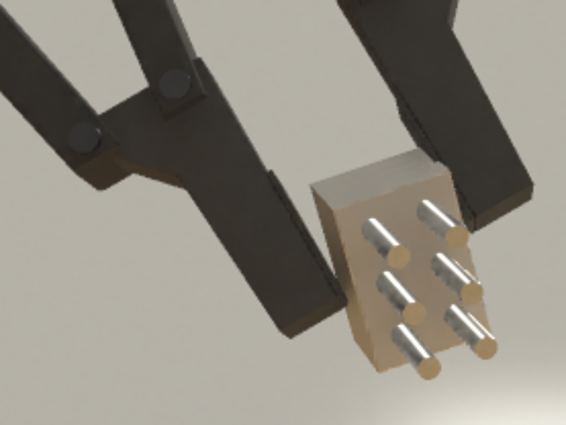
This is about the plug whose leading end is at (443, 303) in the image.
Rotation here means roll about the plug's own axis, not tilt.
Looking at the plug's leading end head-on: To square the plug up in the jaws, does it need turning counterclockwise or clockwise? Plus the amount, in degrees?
counterclockwise, 14°
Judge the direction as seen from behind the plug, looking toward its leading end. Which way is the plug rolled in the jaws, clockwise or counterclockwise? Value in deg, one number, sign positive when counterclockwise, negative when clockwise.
+14
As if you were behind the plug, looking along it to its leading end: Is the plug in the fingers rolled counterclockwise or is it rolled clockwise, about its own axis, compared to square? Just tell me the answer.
counterclockwise
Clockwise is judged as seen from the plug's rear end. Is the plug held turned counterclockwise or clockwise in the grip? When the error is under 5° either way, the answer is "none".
counterclockwise
